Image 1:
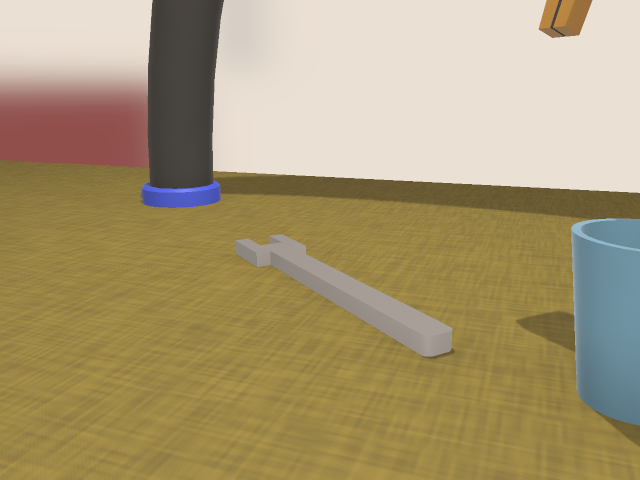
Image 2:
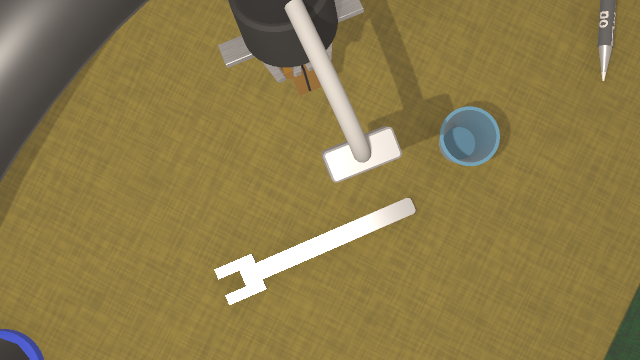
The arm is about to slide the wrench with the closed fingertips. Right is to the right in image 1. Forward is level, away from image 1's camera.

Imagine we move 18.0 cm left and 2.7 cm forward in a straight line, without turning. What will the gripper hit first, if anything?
Nothing
